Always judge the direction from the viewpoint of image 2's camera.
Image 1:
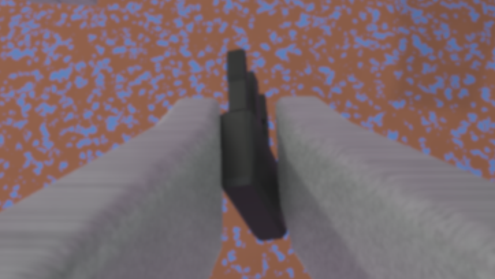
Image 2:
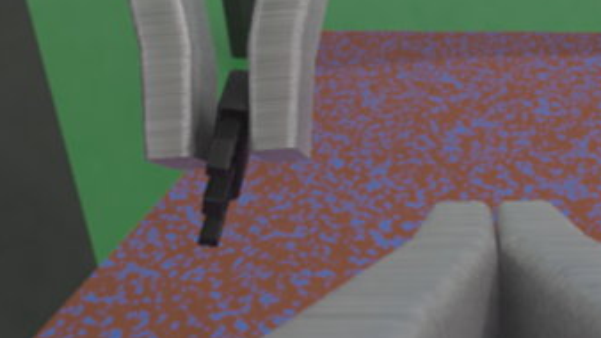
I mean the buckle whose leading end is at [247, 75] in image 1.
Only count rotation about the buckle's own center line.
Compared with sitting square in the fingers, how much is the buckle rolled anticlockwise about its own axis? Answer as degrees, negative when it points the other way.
-15.7

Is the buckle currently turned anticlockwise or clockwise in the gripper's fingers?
clockwise
